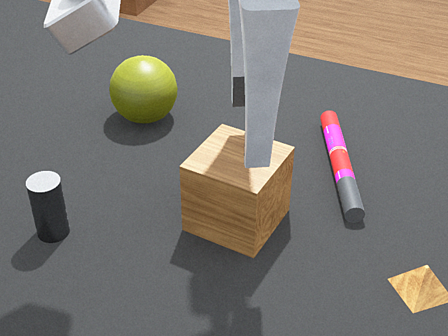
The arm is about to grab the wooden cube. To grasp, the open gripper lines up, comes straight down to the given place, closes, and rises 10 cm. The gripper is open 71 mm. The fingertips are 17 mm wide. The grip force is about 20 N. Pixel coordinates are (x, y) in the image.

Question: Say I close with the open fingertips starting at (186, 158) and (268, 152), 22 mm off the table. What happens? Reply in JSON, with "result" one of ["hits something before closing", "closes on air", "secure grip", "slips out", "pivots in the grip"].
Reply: {"result": "closes on air"}
